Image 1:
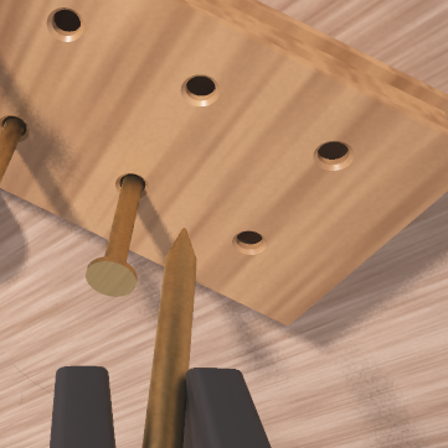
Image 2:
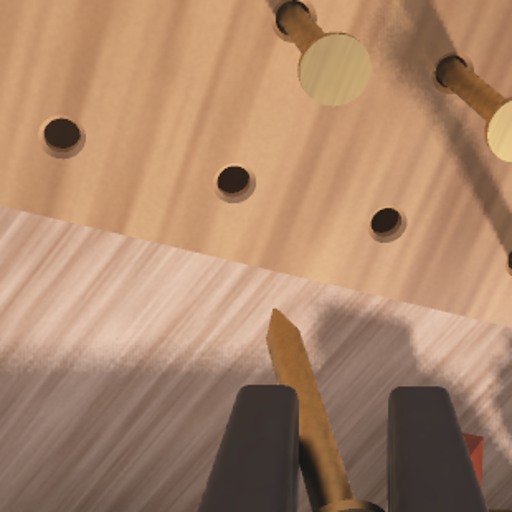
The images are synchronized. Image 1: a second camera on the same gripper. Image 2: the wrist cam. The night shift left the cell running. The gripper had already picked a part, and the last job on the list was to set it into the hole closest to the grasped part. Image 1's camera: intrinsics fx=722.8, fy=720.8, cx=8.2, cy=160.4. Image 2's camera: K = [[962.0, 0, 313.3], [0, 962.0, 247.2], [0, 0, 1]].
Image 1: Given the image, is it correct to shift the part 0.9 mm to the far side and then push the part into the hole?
Yes. It's already straight, so go ahead.
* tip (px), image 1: (184, 229)
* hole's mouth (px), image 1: (200, 90)
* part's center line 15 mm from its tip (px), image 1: (175, 320)
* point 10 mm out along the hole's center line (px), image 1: (195, 126)
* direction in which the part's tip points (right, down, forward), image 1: [0.25, -0.59, 0.76]
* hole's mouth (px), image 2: (234, 183)
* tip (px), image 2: (275, 310)
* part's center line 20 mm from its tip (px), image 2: (309, 425)
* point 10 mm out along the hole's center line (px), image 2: (245, 213)
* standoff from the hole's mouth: 33.5 mm
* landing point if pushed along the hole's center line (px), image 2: (232, 189)
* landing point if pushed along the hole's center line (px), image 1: (203, 86)

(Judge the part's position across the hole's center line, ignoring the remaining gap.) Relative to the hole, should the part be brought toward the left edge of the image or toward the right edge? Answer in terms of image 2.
It should be brought toward the right edge.

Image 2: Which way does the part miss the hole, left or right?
left
